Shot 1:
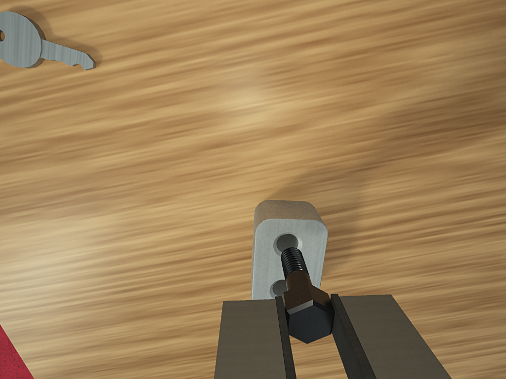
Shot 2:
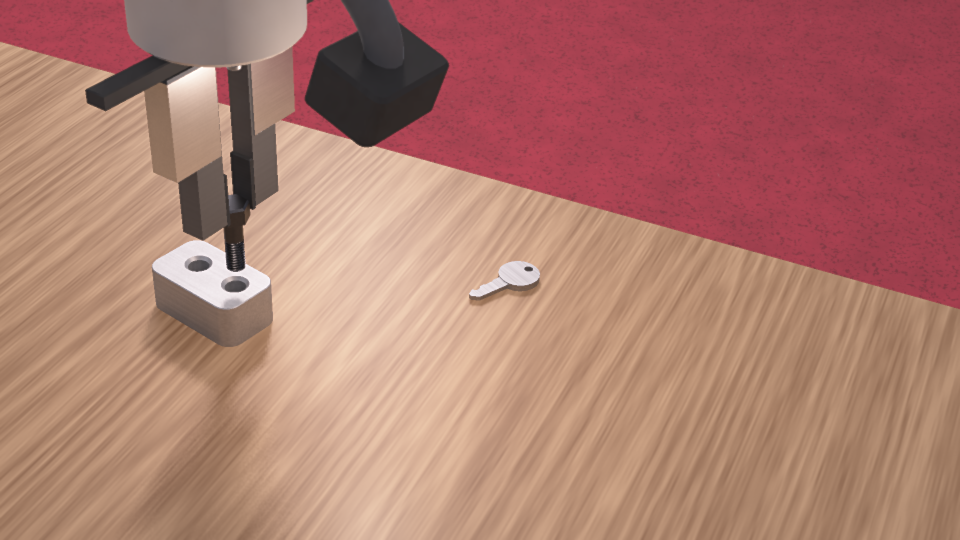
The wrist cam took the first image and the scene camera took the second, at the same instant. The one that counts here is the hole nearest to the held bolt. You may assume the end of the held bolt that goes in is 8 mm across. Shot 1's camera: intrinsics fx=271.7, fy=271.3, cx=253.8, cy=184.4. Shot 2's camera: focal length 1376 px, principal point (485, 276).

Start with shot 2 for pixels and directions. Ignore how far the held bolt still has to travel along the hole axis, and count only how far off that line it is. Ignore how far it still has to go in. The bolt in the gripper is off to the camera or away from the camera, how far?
To the camera, 0.8 mm.

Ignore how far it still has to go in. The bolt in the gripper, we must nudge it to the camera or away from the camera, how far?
Away from the camera, 0.8 mm.

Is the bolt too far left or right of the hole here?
right

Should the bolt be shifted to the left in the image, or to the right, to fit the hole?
It should be shifted to the left.

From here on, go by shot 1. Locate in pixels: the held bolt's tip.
(291, 256)

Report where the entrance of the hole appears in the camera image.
(287, 245)

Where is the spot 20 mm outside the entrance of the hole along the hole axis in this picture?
(296, 277)

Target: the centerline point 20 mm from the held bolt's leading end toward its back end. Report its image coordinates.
(301, 294)

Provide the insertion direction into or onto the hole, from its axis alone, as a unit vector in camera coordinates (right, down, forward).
[-0.02, -0.31, 0.95]

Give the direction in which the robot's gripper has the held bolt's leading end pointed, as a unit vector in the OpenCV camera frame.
[-0.02, -0.31, 0.95]

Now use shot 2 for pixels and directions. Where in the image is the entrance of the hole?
(235, 284)

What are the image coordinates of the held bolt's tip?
(236, 266)

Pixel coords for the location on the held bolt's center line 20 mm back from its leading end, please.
(233, 225)

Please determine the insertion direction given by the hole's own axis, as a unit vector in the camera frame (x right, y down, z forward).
[-0.05, 0.80, 0.59]

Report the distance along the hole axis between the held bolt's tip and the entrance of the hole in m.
0.0093 m

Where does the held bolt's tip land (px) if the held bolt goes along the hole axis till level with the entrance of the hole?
(237, 285)

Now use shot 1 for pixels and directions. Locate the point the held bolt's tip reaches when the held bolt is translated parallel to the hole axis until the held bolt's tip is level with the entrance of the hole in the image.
(287, 242)

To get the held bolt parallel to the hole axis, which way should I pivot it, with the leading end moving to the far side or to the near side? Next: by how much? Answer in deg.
0.0°

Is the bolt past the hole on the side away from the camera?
No

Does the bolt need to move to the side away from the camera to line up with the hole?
Yes
